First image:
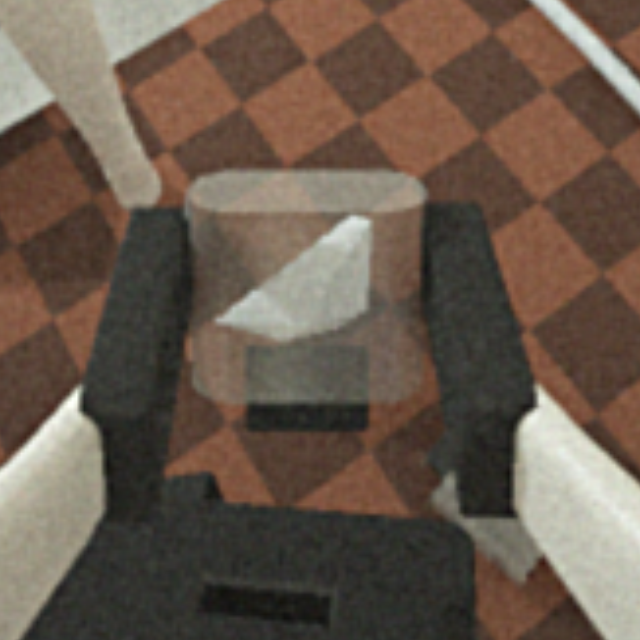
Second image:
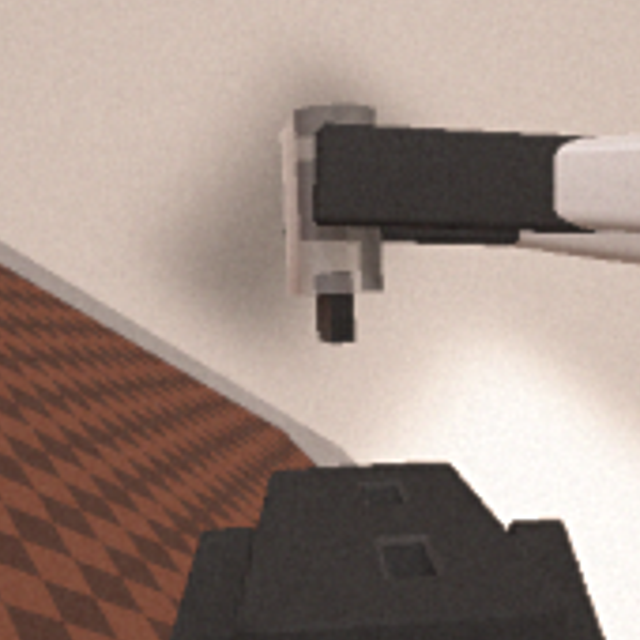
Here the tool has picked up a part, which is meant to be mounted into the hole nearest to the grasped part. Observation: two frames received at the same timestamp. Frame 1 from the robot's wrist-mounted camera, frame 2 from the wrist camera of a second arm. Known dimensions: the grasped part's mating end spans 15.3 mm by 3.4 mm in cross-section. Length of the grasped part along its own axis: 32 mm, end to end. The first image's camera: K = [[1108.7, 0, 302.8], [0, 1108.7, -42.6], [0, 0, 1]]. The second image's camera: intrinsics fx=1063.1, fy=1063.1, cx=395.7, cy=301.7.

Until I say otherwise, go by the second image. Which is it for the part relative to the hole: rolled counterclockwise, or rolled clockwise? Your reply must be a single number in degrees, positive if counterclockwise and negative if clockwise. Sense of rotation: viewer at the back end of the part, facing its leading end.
7
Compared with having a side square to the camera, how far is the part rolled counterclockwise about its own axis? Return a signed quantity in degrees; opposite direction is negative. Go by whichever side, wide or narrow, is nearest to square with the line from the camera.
8
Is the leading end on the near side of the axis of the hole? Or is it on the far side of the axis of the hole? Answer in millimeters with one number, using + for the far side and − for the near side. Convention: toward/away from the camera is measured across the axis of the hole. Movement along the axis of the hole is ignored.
4
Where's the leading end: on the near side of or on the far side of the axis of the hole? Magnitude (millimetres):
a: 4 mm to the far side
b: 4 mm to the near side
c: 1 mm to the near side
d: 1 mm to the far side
a
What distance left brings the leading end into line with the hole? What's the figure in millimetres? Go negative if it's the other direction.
-6
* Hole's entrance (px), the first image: [264, 599]
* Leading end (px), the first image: [307, 424]
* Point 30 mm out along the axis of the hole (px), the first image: [262, 390]
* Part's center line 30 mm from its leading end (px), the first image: [306, 206]
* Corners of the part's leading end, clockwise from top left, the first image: [250, 416], [363, 416], [365, 432], [249, 432]
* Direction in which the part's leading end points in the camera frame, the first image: [0.00, 0.97, 0.23]
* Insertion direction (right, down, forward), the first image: [0.00, 0.97, 0.23]
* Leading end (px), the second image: [335, 341]
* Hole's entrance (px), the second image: [384, 492]
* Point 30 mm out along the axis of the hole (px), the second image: [374, 282]
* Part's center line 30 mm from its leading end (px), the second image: [326, 136]
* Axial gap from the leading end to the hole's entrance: 22 mm
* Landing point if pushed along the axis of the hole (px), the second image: [342, 488]
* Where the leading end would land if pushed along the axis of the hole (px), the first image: [307, 567]
